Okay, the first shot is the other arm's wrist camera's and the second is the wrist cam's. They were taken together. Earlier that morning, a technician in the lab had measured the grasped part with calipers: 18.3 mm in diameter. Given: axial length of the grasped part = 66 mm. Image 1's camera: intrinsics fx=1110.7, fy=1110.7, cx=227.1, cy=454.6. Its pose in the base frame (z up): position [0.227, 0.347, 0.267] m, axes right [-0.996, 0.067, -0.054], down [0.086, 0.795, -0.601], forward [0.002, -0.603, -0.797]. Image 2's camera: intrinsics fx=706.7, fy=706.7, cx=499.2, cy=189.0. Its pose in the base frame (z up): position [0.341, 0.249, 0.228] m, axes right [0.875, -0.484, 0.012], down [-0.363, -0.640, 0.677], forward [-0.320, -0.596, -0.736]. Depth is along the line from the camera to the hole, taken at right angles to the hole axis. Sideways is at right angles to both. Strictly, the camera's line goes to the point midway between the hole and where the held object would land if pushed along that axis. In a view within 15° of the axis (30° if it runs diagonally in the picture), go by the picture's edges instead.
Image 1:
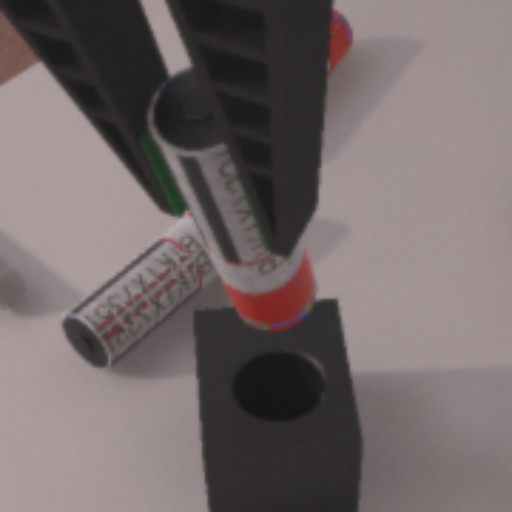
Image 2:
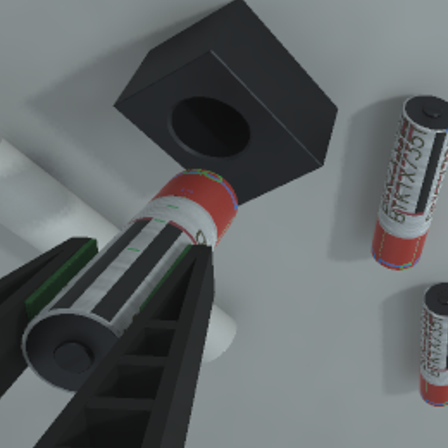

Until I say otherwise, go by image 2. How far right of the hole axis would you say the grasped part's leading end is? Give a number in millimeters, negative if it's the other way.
5.5

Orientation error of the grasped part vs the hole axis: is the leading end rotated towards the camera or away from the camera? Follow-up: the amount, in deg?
18 degrees away

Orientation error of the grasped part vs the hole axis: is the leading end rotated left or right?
right

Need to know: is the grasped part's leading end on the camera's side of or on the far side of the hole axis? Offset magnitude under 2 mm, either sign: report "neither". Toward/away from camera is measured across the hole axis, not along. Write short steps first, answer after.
Image 2: leading end at (202, 201), hole at (209, 130)
Image 1: leading end at (275, 293), hole at (278, 383)
Let g be the gap along the axis, d the offset away from image 2's camera, and s the offset to the right in image 2
s ≈ 5.5 mm
In image 2 it looks 17.6 mm out along the axis: 0.68 g + 0.74 d - 0.01 s = 17.6
In image 1 it looks -0.2 mm across the axis (right is positive): 0.83 d - 0.55 s = -0.2
Solving: g = 22.3 mm, d = 3.4 mm
Answer: far side
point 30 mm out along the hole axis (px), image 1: (276, 289)
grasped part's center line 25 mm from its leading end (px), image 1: (251, 233)
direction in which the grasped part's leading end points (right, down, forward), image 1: [0.23, 0.33, 0.92]
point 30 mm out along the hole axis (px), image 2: (174, 205)
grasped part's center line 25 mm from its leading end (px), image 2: (164, 246)
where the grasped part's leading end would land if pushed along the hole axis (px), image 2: (225, 146)
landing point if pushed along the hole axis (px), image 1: (277, 362)
